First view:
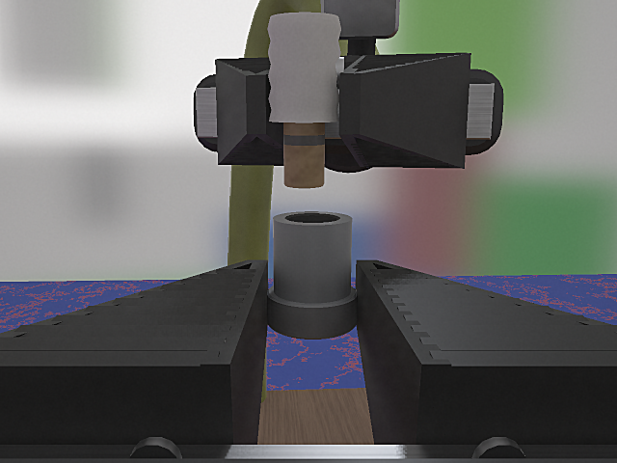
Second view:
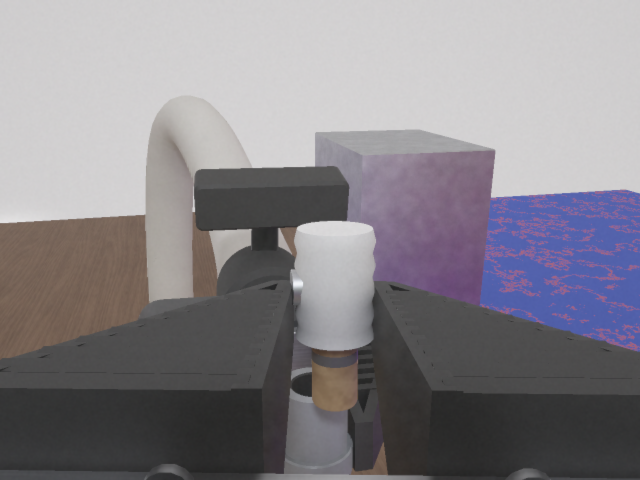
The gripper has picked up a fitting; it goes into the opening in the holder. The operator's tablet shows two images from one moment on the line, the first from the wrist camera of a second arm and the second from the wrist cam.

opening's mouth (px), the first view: (312, 217)
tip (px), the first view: (304, 185)
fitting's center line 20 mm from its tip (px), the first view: (304, 101)
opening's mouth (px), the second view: (313, 384)
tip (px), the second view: (334, 400)
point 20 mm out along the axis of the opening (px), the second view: (314, 309)
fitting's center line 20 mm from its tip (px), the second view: (334, 314)
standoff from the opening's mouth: 5.2 mm
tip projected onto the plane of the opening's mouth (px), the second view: (334, 421)
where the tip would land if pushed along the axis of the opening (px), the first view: (304, 206)

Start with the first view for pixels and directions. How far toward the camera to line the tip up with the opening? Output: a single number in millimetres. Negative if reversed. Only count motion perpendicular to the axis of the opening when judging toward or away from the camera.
16.3

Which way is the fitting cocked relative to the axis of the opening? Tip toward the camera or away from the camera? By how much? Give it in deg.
3 degrees away

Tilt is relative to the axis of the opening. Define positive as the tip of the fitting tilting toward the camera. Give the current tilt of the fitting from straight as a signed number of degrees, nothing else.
-3

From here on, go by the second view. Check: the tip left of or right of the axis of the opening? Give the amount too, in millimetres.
4.9 mm right

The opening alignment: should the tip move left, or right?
left
